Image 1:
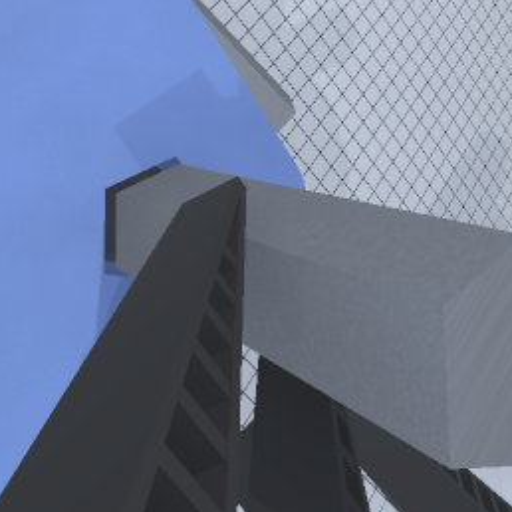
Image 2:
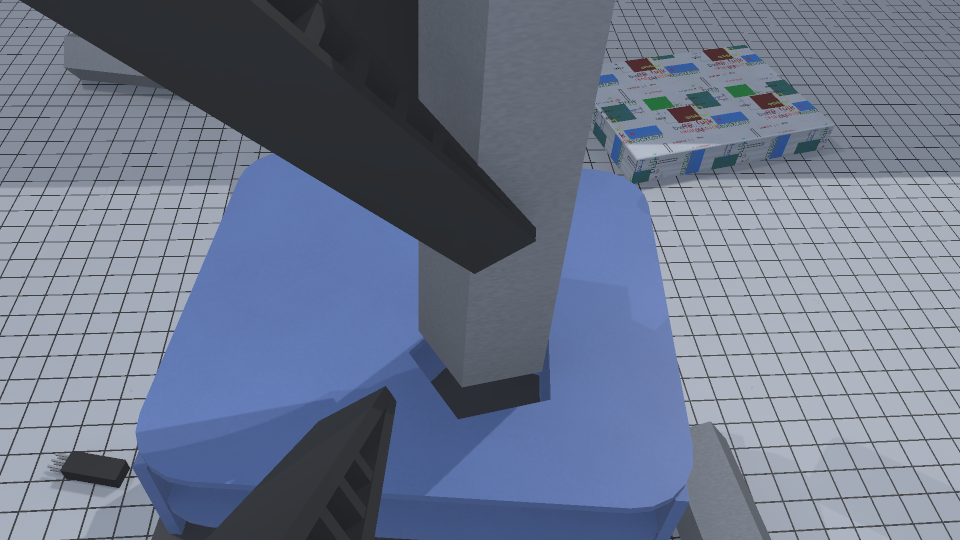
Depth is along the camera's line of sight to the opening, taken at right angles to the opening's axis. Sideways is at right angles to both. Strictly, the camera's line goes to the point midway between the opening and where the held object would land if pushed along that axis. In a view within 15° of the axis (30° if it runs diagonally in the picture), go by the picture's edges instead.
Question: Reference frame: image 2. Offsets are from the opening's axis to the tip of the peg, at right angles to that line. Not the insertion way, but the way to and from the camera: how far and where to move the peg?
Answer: 1.7 mm closer to the camera
